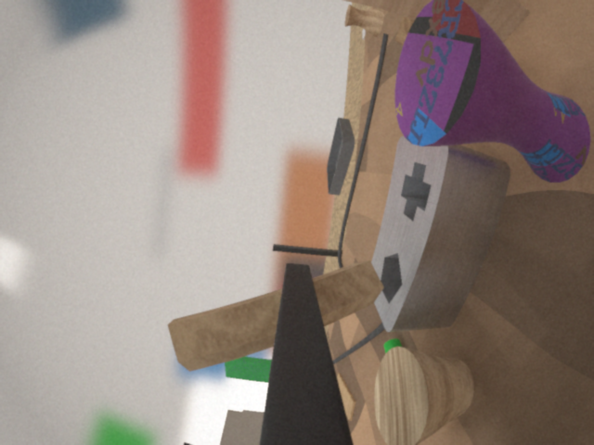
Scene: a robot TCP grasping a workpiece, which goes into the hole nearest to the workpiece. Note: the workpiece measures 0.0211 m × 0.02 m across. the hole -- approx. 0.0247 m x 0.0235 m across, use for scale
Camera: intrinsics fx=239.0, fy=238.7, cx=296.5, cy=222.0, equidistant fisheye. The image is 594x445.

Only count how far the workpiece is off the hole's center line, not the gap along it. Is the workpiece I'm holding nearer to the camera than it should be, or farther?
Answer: It's nearer than it should be.

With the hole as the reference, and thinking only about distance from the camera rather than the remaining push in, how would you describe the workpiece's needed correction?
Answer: Further from the camera

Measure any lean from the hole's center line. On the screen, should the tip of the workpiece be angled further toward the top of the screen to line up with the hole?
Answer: No

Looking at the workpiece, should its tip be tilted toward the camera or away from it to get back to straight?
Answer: toward

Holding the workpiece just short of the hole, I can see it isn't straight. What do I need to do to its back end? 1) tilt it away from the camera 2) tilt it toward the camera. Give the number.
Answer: 1

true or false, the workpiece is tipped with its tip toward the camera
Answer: false

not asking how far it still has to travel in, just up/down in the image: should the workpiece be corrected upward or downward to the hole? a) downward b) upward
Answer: b
